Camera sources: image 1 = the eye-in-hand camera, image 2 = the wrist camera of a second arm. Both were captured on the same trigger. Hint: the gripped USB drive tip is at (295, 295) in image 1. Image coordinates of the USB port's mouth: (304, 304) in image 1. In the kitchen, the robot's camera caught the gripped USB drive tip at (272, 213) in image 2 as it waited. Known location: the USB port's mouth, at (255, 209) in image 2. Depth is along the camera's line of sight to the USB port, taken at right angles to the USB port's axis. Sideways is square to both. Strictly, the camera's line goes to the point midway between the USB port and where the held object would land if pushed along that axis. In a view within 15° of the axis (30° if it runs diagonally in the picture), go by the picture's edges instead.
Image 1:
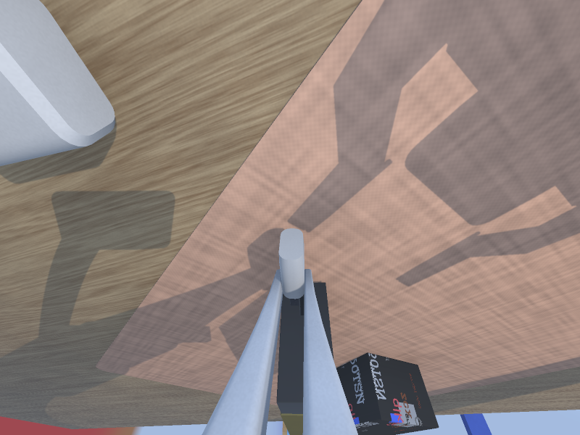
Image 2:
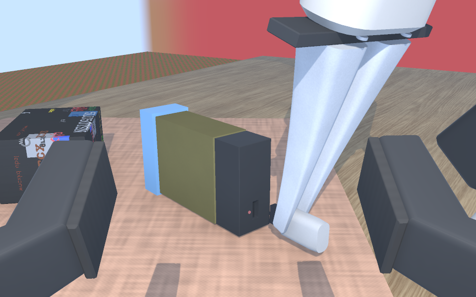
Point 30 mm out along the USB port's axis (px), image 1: (302, 272)
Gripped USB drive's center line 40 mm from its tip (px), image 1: (291, 244)
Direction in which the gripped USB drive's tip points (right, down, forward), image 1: [0.05, 0.75, 0.66]
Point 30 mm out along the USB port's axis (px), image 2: (290, 226)
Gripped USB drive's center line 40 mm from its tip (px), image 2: (322, 237)
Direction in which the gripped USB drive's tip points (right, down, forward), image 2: [-0.64, -0.25, 0.73]
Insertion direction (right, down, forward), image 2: [-0.65, -0.24, 0.72]
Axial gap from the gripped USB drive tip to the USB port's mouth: 10.2 mm
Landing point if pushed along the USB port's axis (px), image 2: (260, 207)
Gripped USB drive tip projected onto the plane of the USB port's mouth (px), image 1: (296, 305)
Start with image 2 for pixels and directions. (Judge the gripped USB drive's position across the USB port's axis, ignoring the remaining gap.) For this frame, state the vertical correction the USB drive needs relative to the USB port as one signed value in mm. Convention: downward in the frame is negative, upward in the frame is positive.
-2.7 mm
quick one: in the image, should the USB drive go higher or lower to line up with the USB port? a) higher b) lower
b
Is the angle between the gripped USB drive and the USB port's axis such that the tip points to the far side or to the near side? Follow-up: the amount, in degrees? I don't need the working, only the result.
Far side, 1 deg
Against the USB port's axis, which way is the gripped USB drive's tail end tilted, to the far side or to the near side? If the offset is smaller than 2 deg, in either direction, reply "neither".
neither
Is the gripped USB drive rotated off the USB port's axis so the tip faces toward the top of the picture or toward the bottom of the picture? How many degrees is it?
Up, 1 deg
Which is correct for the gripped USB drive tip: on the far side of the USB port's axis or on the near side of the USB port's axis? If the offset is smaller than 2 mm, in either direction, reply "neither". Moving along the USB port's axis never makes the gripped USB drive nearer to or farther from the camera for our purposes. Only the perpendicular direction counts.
Far side
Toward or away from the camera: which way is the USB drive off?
Away from the camera
